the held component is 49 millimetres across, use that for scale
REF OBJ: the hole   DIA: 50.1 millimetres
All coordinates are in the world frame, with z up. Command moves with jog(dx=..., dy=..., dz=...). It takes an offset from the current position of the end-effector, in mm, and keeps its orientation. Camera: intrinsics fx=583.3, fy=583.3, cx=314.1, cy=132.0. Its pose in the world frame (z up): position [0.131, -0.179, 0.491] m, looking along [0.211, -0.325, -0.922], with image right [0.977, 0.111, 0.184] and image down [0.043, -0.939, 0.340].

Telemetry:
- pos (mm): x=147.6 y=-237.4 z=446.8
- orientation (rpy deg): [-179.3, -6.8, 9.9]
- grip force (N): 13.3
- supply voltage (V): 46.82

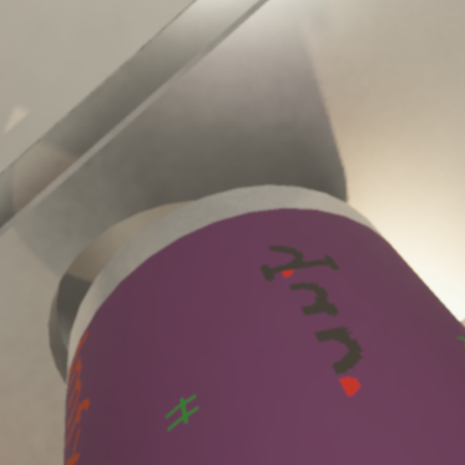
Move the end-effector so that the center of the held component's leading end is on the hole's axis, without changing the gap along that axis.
jog(dx=-6.0, dy=-11.0, dz=0.0)
